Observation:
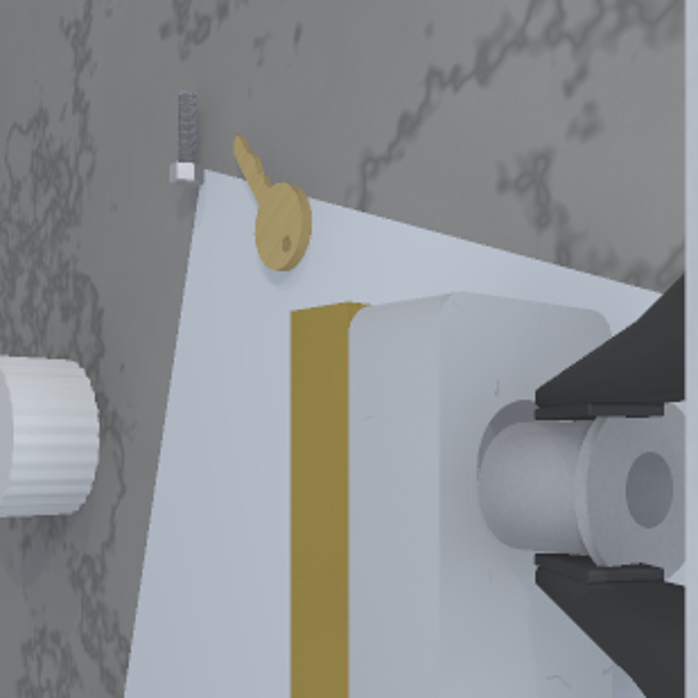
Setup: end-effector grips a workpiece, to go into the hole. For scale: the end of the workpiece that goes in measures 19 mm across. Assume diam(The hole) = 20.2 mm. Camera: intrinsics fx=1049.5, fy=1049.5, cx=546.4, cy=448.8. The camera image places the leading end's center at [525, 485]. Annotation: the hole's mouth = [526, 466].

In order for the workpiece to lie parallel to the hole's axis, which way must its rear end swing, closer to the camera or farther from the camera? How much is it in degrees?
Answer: 0°

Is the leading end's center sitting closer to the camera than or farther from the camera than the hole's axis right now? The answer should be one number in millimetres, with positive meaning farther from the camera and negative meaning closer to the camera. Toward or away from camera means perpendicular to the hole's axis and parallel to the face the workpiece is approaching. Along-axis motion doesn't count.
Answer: -1
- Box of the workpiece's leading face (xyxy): [478, 422, 568, 549]
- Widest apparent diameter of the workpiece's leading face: 127 px
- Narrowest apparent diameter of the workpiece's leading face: 89 px
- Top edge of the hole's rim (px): [528, 399]
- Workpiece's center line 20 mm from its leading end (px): [628, 489]
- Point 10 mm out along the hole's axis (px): [575, 467]
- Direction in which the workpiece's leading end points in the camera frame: [-0.72, 0.00, 0.69]
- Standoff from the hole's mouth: 1 mm
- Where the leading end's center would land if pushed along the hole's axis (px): [519, 485]
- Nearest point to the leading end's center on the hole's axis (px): [532, 466]
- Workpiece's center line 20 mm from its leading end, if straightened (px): [628, 489]
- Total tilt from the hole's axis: 0°
